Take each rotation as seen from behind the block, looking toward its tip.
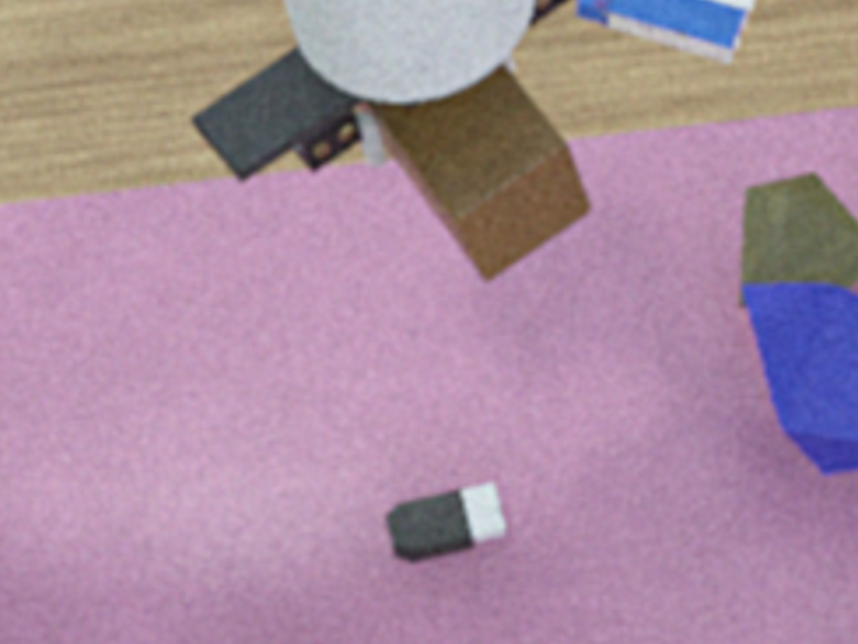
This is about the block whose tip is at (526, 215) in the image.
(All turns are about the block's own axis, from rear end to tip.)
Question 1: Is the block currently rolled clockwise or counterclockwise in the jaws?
clockwise
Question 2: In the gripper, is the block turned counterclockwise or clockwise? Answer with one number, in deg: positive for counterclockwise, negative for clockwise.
-7
